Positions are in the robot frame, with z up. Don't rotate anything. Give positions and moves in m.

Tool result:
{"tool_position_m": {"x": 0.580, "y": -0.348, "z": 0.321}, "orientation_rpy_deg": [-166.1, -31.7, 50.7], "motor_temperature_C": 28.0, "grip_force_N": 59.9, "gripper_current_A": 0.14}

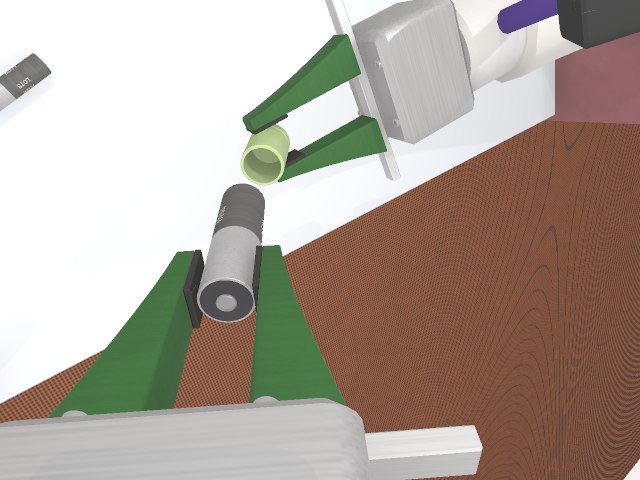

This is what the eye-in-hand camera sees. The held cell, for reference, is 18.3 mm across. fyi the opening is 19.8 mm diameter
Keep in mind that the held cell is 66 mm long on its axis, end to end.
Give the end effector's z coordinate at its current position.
0.321
